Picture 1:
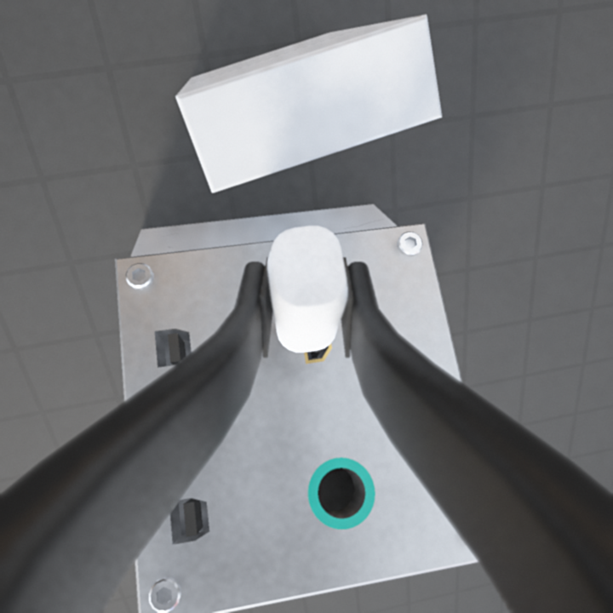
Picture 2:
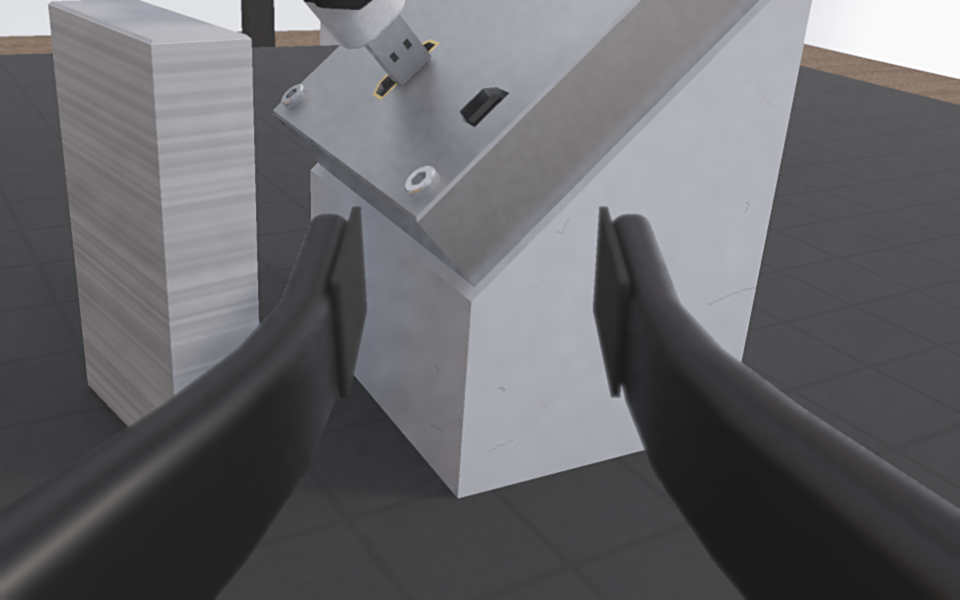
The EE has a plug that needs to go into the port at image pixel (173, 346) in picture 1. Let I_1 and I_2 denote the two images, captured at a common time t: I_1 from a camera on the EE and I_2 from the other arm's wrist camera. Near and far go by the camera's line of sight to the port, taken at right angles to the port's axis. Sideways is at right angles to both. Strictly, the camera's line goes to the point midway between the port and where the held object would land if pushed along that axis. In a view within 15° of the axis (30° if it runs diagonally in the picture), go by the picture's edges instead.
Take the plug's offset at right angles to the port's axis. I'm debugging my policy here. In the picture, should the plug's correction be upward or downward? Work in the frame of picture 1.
Downward
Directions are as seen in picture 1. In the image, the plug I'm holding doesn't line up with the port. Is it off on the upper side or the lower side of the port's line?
upper
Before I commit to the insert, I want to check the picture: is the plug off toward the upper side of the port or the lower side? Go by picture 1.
It's off toward the upper side in the picture.
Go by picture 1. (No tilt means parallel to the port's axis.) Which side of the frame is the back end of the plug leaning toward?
Left
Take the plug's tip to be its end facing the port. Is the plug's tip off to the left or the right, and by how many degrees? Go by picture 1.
The right, 4°
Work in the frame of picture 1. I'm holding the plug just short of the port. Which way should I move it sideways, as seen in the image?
Left.
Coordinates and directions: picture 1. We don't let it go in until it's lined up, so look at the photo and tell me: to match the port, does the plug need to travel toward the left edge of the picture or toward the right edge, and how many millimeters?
Toward the left edge, 29.0 mm
